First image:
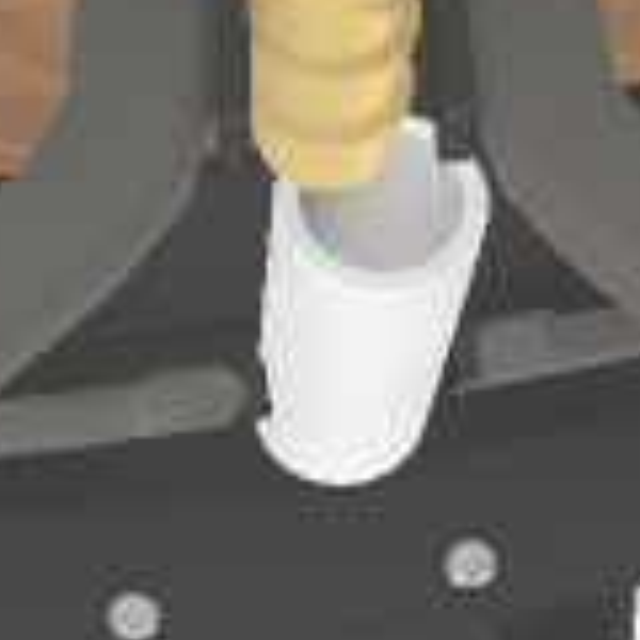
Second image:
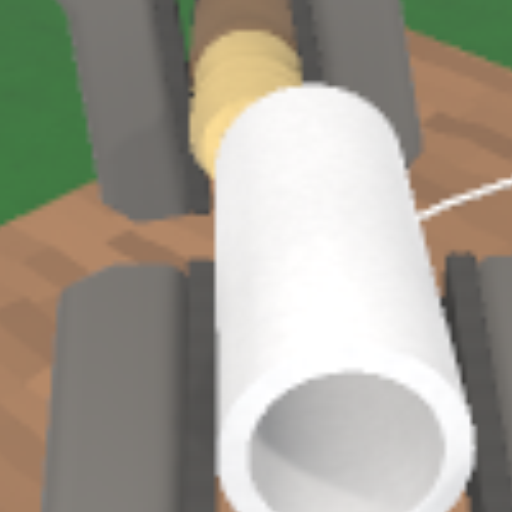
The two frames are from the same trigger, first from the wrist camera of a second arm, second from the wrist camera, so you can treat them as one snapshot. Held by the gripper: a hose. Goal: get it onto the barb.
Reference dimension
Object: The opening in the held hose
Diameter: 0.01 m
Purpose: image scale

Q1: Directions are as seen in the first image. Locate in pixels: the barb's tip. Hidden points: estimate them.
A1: [324, 139]
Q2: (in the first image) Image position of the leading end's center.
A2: [382, 199]
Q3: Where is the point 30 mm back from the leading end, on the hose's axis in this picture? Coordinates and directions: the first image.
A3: [347, 373]
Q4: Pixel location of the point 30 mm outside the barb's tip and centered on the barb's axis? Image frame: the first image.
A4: [307, 388]
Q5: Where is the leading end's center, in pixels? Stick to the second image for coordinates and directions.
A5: [309, 170]
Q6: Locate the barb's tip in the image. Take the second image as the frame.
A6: [252, 148]
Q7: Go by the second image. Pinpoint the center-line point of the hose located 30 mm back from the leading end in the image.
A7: [336, 381]
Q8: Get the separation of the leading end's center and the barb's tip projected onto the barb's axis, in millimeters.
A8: 7 mm
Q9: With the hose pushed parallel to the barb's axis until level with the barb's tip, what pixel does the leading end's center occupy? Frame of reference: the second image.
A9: [304, 146]
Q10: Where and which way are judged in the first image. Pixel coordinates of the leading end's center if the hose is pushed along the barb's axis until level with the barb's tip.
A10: [389, 130]
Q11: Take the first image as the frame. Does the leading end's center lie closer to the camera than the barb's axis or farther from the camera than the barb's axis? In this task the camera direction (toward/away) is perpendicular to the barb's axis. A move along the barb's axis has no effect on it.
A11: Farther
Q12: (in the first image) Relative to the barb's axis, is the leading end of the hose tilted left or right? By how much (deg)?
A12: Right, 2°
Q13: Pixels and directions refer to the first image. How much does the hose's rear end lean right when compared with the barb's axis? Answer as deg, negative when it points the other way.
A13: -2
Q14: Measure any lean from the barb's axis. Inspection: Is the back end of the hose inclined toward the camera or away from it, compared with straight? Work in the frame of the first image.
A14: The back end is inclined 9° away from the camera.
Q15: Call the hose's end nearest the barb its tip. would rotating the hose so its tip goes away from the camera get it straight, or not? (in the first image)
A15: yes
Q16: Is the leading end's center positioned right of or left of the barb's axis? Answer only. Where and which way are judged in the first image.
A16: Right
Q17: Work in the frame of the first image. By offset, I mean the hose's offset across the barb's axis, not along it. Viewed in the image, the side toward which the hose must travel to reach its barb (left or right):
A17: Left
